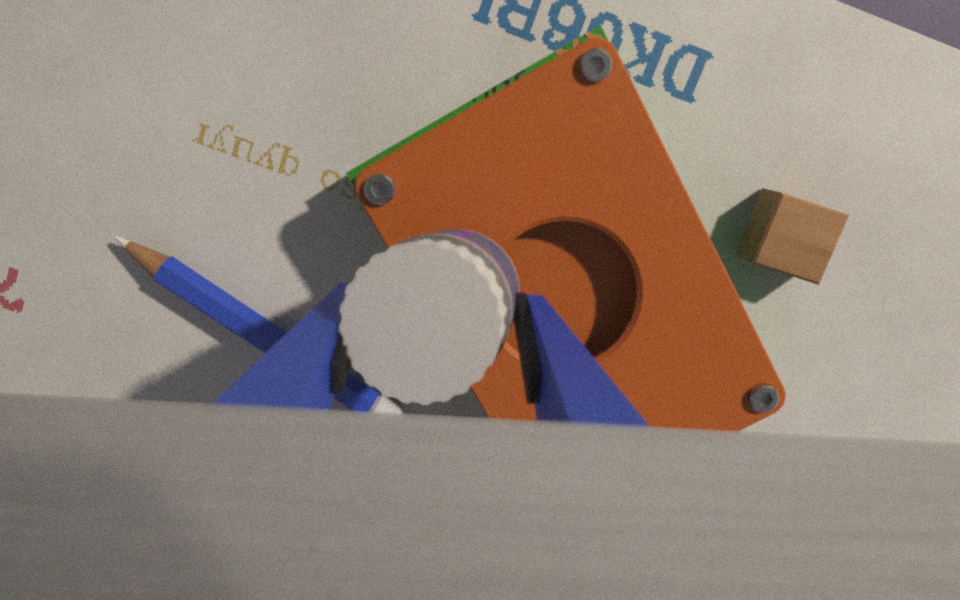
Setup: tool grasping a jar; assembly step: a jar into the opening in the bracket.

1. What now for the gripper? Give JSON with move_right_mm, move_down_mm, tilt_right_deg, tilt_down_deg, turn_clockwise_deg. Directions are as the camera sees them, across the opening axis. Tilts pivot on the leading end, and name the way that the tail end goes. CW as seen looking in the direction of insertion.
{"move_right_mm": 23.5, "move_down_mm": 2.0, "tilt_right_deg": 6, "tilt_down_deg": 6, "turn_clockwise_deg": 0}
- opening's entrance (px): (563, 295)
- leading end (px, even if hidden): (459, 290)
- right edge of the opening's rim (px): (637, 295)
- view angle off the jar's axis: 9°
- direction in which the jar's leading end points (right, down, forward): [0.10, -0.12, 0.99]

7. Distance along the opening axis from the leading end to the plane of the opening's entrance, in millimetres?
Hard to tell from nearly end-on: probably 0 to 14 mm. A side view would help.
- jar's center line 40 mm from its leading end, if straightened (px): (452, 340)
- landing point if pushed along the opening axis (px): (459, 287)
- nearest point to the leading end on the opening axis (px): (564, 299)
